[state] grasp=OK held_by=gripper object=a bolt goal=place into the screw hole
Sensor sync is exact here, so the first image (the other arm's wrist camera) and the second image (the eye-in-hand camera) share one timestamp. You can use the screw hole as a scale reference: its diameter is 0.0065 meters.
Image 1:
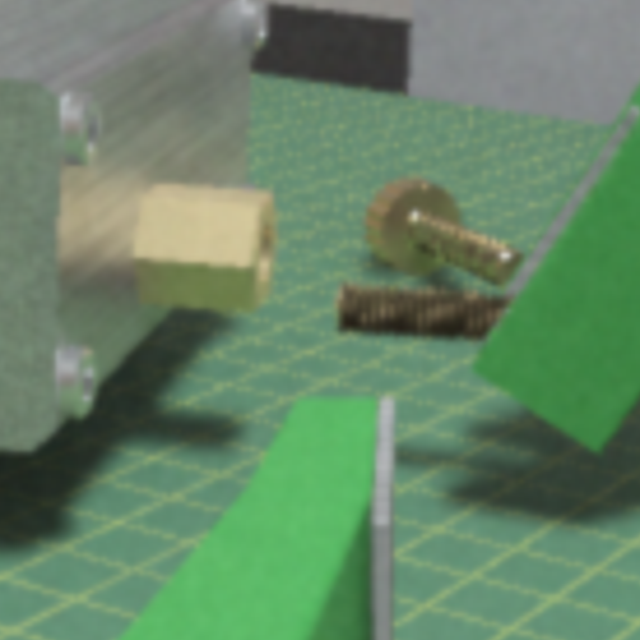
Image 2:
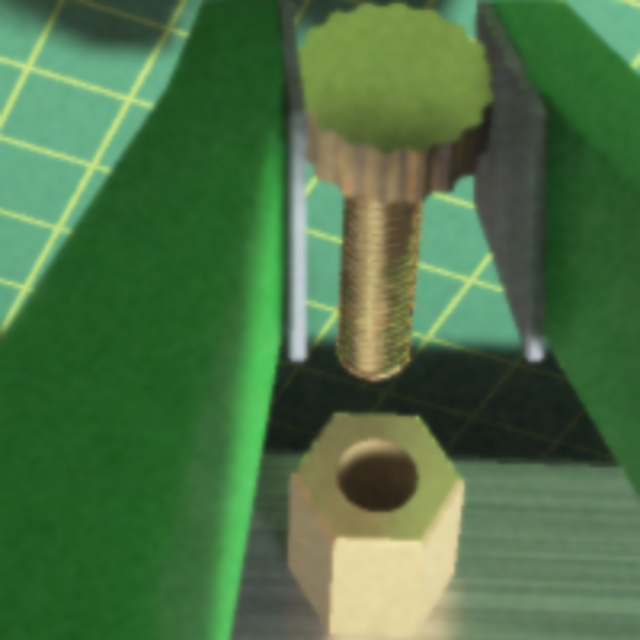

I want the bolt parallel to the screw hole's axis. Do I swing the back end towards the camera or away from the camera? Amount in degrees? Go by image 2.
Away, 0.7 deg

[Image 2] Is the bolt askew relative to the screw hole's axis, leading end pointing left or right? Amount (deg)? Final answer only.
Left, 0.3 deg

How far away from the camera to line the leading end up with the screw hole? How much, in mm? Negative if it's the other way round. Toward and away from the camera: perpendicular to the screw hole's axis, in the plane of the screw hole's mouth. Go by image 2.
-6

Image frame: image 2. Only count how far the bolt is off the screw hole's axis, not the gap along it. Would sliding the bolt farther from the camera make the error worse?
Yes
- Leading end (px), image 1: x=340, y=307
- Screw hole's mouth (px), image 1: x=265, y=252
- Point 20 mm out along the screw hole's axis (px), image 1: x=449, y=266
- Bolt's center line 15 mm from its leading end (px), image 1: x=477, y=317
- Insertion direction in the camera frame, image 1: [-0.99, -0.07, 0.13]
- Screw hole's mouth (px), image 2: x=377, y=475
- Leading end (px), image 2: x=372, y=349
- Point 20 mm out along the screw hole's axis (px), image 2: x=388, y=315
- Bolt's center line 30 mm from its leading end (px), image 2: x=391, y=87
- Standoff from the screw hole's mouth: 8 mm
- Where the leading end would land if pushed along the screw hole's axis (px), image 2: x=368, y=413
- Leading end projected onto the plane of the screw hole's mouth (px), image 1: x=265, y=301

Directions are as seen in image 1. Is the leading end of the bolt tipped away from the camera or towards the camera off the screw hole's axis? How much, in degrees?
Away, 0.4 deg

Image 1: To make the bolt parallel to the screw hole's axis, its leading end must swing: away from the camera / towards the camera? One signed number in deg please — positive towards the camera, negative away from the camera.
+0.4

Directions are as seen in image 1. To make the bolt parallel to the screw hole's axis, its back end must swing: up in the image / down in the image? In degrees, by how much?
Down, 0.6 deg
